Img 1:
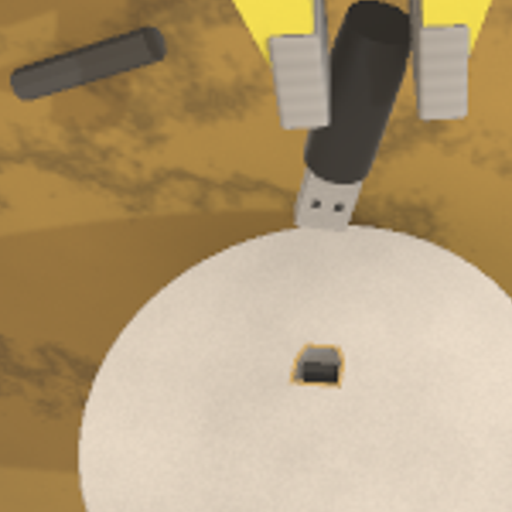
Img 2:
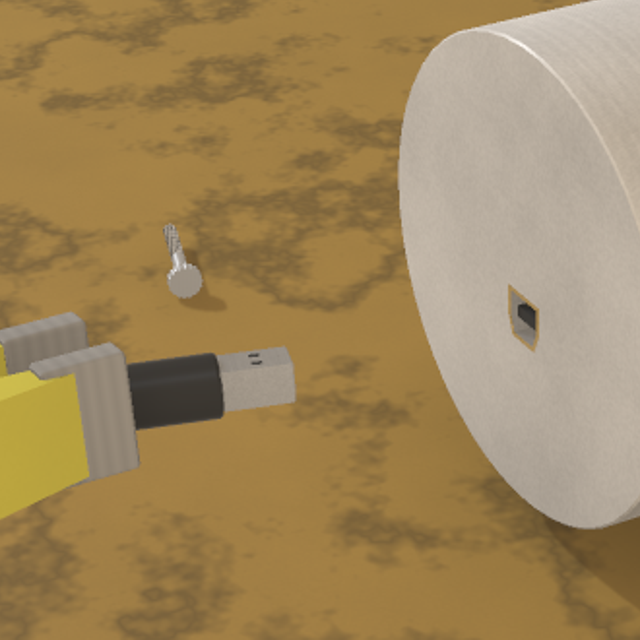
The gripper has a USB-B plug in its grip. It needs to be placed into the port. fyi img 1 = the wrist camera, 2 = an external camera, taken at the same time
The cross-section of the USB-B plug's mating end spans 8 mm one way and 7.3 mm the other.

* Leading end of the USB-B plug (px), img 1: [319, 212]
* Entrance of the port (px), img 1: [318, 365]
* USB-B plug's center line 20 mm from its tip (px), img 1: [348, 121]
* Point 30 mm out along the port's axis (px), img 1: [303, 261]
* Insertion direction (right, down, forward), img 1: [0.02, 0.74, 0.67]
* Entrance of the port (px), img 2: [523, 320]
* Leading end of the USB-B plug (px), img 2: [291, 375]
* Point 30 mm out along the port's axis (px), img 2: [365, 364]
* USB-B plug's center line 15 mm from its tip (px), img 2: [201, 387]
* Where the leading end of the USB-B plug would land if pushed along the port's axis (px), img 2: [512, 313]
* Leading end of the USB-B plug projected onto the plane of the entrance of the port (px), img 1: [339, 364]
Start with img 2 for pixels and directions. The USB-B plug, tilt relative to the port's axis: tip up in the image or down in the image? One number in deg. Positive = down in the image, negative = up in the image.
8
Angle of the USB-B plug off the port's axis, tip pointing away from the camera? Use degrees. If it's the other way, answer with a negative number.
-15
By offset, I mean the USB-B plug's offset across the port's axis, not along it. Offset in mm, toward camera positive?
-3.4 mm
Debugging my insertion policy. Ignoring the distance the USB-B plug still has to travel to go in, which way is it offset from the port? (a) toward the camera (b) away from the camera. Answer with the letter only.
b
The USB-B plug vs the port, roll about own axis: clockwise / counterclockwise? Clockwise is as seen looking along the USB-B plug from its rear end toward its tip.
Counterclockwise
